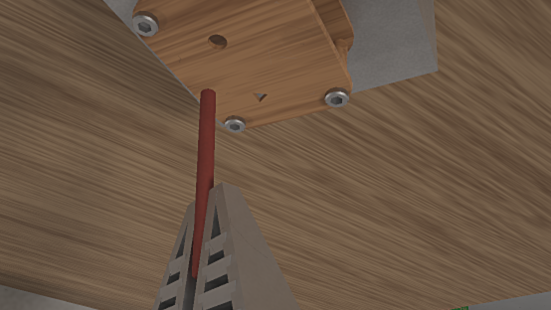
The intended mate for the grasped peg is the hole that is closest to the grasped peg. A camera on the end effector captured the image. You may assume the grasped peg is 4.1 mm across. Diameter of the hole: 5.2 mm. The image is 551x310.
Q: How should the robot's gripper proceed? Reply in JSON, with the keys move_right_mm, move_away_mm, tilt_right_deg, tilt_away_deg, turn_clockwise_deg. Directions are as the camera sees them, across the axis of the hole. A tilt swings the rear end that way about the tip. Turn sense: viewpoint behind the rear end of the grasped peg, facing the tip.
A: {"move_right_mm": -0.1, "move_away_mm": -4.2, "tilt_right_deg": -7, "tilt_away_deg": 4, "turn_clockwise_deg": 0}
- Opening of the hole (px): (217, 42)
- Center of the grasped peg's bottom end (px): (208, 92)
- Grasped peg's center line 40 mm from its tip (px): (203, 230)
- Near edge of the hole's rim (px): (219, 34)
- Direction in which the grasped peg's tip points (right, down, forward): [0.00, -0.88, 0.48]
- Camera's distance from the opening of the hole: 13.6 cm
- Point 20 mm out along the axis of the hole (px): (205, 102)
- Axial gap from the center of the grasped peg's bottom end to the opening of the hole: 13.5 mm
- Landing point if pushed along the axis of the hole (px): (215, 53)
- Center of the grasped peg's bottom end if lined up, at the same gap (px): (209, 81)
